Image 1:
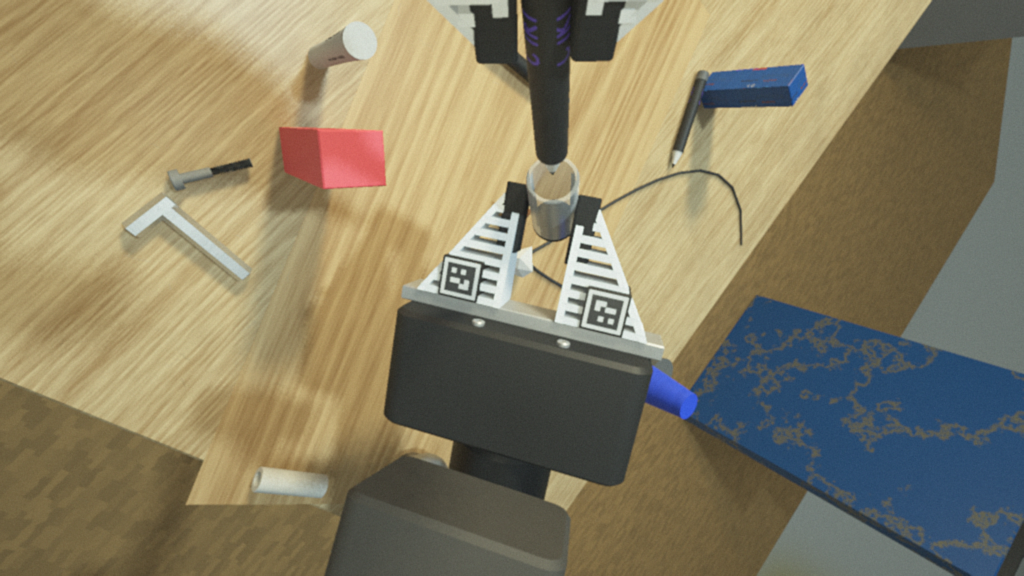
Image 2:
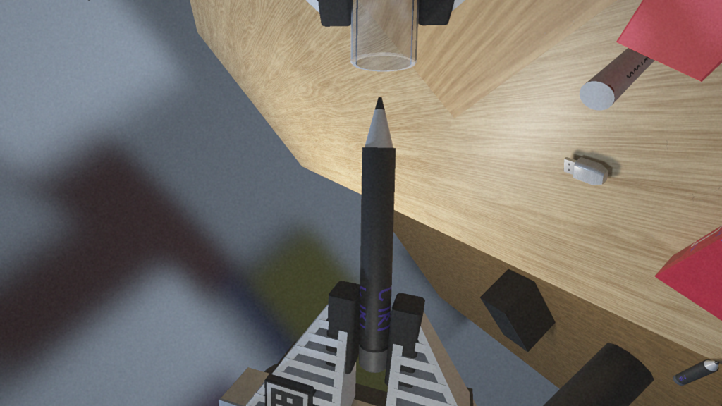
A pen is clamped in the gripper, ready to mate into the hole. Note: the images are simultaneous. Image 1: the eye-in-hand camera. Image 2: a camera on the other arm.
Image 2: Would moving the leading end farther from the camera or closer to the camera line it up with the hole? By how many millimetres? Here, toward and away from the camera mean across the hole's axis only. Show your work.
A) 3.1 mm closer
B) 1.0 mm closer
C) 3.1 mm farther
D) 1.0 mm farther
Image 2: leading end at (380, 97), hole at (383, 63)
Image 1: leading end at (552, 173), hole at (552, 178)
Let g be the gap along the axis, d the offset away from image 2's camera, and s the offset to the right in image 2
s ≈ -0.8 mm
In image 2 it looks 9.0 mm out along the axis: 0.97 g + 0.25 d = 9.0
In image 1 it looks 1.8 mm out along the axis: 0.46 g + 0.86 d + 0.21 s = 1.8
Solving: g = 10.1 mm, d = -3.1 mm
Answer: C
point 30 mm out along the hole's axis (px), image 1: (550, 132)
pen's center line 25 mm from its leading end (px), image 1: (551, 131)
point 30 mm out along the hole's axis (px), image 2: (381, 165)
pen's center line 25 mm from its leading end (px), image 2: (378, 182)
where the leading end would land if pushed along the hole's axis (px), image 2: (380, 60)
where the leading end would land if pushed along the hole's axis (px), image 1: (553, 187)
